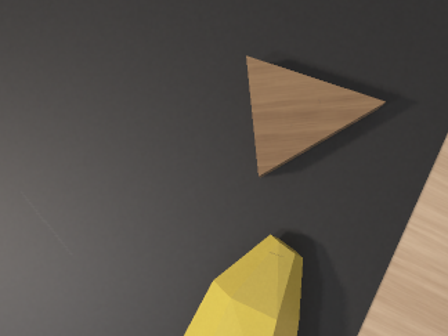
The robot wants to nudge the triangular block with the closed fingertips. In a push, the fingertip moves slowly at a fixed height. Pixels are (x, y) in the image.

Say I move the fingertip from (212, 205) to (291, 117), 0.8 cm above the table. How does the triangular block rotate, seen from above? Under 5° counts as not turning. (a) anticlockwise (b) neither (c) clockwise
a
